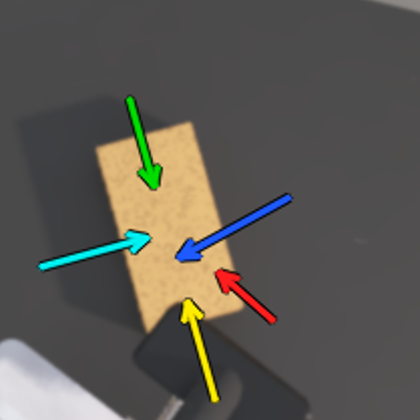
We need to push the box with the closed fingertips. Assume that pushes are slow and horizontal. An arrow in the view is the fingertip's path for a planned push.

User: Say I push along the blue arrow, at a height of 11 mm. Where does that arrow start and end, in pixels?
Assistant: From [288, 197] to [180, 256]

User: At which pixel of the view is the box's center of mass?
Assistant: [168, 230]

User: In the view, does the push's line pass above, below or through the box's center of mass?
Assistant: Below it

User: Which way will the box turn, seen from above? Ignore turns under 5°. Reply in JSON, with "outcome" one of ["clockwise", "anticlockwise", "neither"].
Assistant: {"outcome": "clockwise"}
